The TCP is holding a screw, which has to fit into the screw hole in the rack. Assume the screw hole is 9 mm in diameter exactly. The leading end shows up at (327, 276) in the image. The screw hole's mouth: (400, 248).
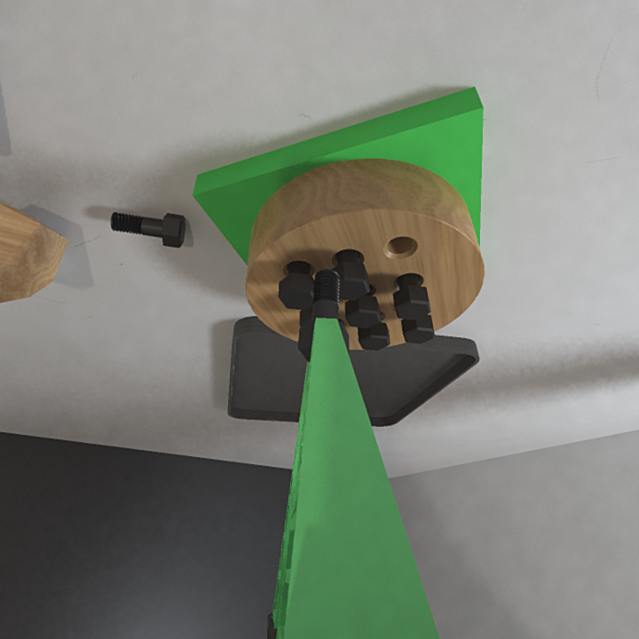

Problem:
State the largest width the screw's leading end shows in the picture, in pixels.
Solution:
24 px
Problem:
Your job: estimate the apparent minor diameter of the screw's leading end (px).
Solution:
16 px
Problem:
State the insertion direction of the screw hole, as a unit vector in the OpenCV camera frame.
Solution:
[-0.01, -0.85, 0.52]
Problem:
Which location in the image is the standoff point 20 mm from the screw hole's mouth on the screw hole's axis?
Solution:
(408, 296)
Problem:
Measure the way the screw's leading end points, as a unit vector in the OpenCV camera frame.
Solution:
[0.05, -0.82, 0.57]
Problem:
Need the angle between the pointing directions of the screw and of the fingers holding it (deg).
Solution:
4°
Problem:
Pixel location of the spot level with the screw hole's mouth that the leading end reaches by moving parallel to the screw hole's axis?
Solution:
(326, 239)
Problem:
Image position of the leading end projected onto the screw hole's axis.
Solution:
(406, 284)
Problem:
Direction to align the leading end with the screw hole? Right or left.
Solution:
right
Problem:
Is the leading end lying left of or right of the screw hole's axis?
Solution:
left
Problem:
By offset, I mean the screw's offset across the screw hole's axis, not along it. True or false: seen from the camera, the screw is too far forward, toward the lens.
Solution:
True
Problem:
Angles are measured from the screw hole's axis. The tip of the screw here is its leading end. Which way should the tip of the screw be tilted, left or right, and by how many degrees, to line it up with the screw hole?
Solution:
Left, 3 degrees
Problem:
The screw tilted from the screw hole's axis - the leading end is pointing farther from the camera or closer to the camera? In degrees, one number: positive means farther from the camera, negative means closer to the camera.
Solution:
+4
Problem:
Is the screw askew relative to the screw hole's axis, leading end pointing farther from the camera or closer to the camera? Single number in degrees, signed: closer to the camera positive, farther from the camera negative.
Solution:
-4
